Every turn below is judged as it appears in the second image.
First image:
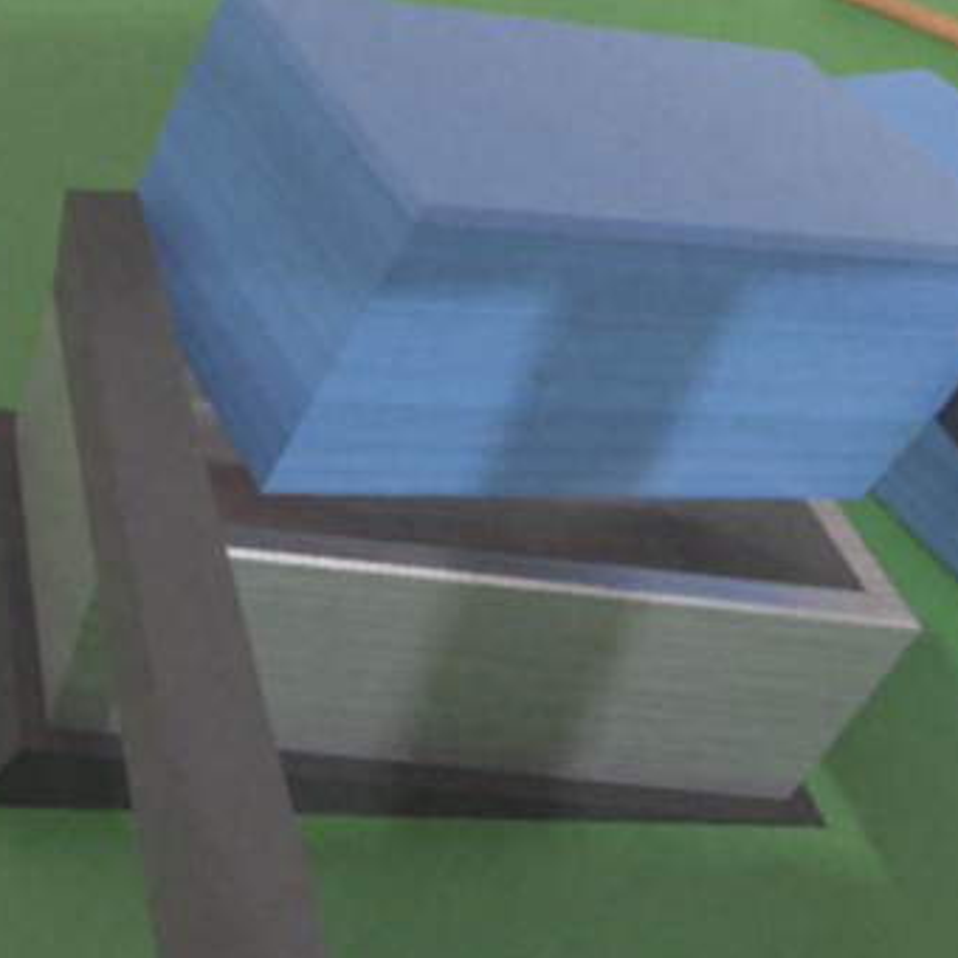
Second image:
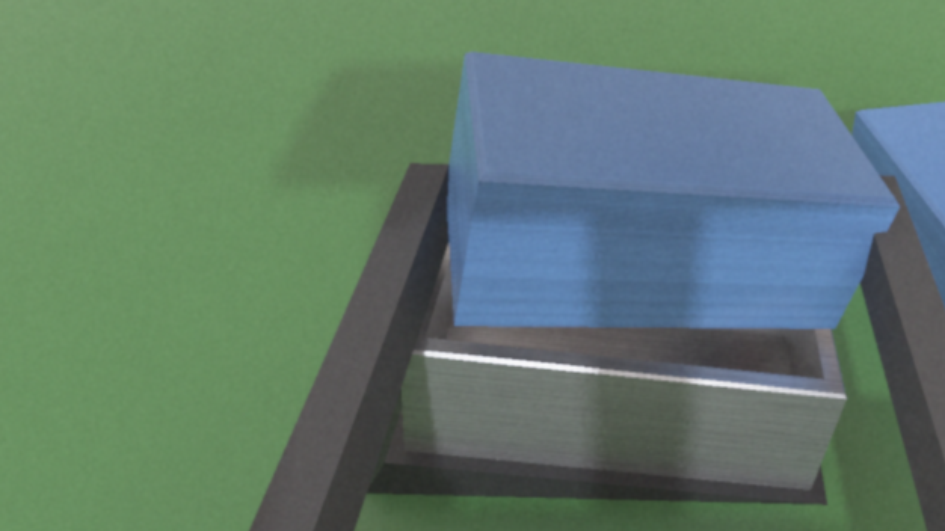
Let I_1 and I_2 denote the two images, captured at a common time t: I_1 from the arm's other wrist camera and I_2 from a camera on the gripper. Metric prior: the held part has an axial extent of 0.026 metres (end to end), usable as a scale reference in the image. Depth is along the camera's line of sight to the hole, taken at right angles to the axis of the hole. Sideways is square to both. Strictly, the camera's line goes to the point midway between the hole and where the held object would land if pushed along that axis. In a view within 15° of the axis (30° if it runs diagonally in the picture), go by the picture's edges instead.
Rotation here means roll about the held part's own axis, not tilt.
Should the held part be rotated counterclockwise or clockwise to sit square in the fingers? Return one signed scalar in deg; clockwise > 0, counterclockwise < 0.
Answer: 14
